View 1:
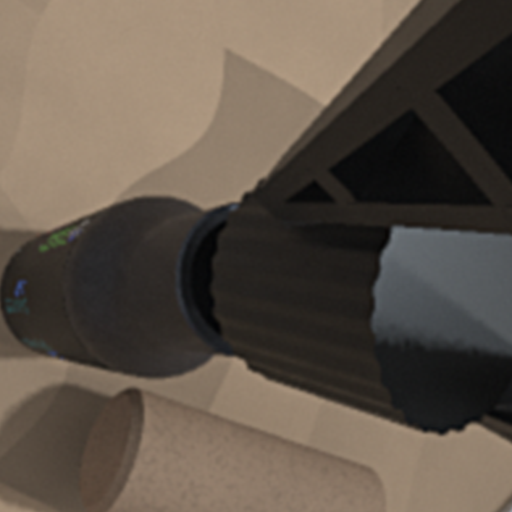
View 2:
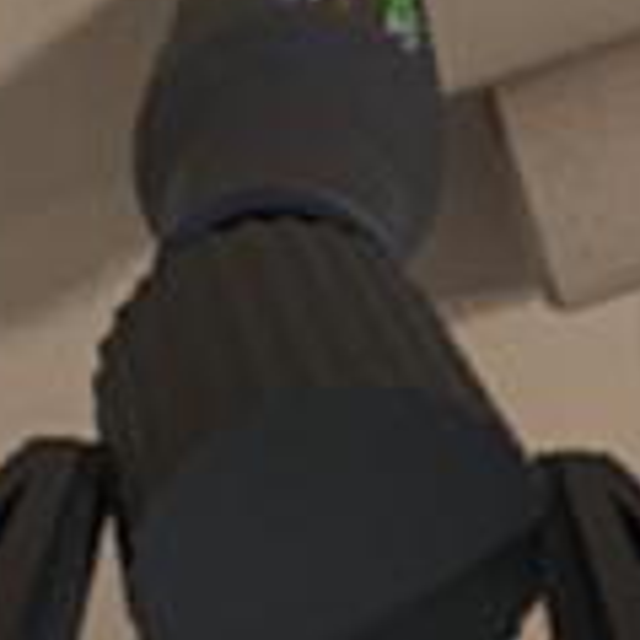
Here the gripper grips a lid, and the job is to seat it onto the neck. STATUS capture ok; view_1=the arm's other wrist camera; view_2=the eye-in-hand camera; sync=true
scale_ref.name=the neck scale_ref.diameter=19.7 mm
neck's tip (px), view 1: (249, 279)
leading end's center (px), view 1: (301, 275)
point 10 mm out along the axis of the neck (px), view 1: (289, 276)
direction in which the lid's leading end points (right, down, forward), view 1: [-0.44, -0.12, 0.89]
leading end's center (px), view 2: (271, 383)
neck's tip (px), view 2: (277, 306)
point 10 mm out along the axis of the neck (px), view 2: (271, 366)
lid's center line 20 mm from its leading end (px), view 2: (331, 541)
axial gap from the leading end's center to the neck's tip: 12.7 mm
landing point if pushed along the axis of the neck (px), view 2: (278, 306)
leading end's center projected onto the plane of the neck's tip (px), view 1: (250, 279)
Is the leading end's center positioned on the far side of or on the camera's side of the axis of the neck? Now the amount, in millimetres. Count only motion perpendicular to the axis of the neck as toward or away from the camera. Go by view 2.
0.0 mm
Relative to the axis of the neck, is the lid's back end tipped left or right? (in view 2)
right
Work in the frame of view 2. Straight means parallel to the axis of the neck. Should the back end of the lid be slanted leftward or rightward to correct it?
It should be slanted leftward.
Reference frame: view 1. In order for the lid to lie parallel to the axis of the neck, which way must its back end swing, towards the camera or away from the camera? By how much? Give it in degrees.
towards, 9°
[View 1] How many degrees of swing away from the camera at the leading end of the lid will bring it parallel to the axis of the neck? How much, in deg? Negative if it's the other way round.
9
